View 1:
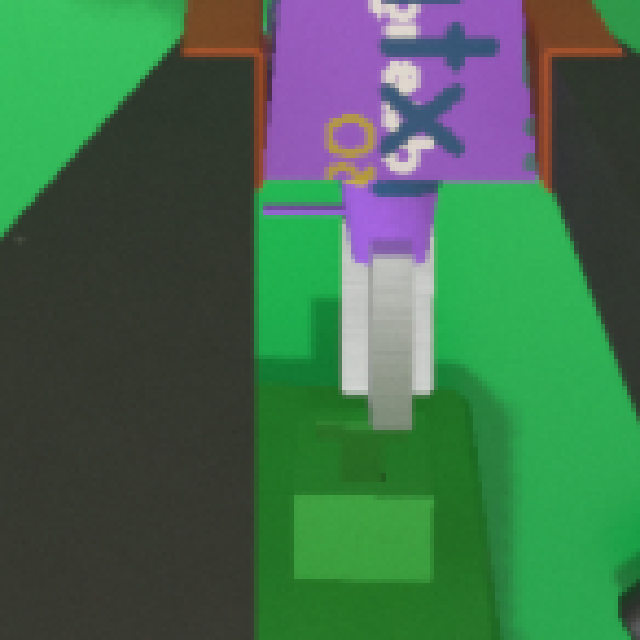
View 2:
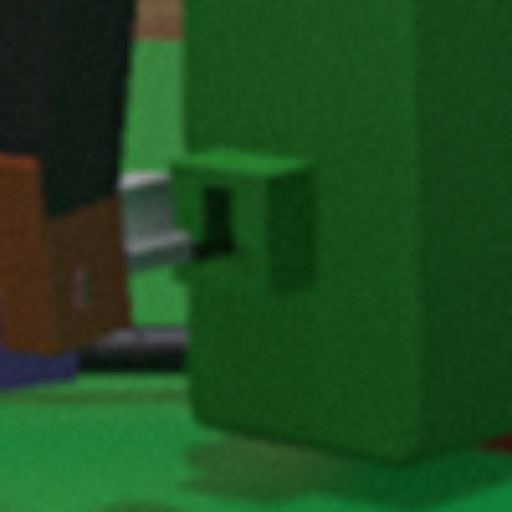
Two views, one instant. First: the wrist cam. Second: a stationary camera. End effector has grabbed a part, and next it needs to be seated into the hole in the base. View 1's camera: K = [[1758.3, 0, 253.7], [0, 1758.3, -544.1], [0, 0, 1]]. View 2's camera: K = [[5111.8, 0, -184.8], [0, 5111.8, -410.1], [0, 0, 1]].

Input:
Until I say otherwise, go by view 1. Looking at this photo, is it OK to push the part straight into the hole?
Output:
Not yet. Roll the part 2° clockwise, as seen from its back end. Shift the part 3 mm left and 3 mm away from the camera. Then guide it straight in.
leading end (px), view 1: [388, 402]
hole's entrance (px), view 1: [361, 451]
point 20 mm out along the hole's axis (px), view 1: [362, 274]
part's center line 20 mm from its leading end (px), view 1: [389, 221]
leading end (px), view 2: [160, 214]
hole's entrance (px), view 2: [218, 229]
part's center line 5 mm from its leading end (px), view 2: [132, 221]
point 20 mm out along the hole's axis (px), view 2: [107, 258]
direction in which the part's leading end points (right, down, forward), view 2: [0.70, -0.07, 0.71]
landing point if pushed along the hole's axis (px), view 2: [200, 204]
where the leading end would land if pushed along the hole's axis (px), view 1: [388, 467]
